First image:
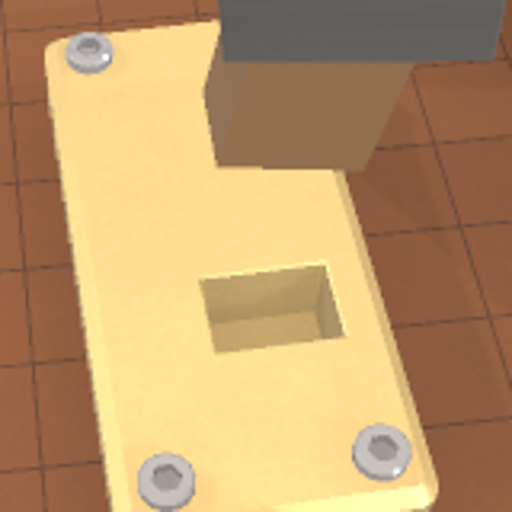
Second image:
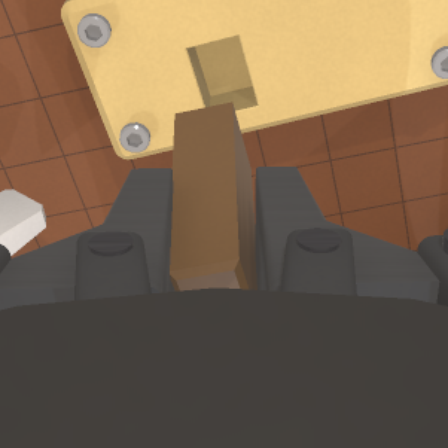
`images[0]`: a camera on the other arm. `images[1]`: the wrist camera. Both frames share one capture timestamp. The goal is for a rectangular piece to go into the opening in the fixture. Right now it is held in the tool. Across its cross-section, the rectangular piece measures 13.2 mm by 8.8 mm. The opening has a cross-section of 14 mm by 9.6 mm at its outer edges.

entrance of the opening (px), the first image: [271, 306]
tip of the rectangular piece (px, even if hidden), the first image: [279, 137]
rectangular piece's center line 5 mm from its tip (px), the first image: [295, 97]
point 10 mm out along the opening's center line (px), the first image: [281, 251]
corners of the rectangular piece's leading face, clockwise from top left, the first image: [211, 106], [333, 110], [349, 169], [222, 167]
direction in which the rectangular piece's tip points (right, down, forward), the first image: [-0.15, 0.52, 0.84]
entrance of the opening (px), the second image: [223, 78]
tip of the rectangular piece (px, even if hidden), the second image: [214, 139]
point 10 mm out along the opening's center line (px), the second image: [221, 101]
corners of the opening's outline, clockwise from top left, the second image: [186, 49], [238, 36], [258, 106], [208, 118]
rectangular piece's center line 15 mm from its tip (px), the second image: [215, 203]
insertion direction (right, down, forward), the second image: [0.01, -0.56, 0.83]
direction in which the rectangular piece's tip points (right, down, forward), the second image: [-0.03, -0.69, 0.73]
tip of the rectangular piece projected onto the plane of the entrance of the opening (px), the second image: [219, 68]
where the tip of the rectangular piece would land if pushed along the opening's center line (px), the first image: [254, 309]

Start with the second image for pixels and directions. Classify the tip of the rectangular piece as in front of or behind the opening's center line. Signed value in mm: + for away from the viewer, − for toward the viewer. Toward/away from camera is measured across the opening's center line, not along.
-1.8

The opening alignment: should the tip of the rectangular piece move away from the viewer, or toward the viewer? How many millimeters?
away, 1.8 mm

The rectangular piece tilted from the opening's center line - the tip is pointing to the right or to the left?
left

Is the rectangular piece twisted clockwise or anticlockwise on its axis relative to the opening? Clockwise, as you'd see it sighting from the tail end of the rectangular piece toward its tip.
clockwise

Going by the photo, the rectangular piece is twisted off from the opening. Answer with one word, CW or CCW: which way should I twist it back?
CCW

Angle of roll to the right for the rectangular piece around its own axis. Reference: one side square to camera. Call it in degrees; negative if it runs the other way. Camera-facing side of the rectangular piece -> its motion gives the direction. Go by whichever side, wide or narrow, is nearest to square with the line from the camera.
-13

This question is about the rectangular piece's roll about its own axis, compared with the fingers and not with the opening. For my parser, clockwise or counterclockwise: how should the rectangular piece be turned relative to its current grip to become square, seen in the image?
clockwise

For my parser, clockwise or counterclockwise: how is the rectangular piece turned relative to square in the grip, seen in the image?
counterclockwise

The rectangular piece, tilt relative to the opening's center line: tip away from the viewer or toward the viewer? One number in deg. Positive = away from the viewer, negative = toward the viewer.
-9

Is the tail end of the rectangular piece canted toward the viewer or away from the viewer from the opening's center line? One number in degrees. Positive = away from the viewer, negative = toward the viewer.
9

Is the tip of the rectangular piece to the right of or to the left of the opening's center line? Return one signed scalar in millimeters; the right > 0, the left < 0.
-0.7

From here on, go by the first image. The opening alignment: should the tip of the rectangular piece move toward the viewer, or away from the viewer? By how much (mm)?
away, 0.7 mm

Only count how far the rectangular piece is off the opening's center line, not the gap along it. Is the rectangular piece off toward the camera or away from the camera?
toward the camera

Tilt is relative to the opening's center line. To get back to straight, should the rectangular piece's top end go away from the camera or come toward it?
Toward

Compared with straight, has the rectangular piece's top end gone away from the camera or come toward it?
Away
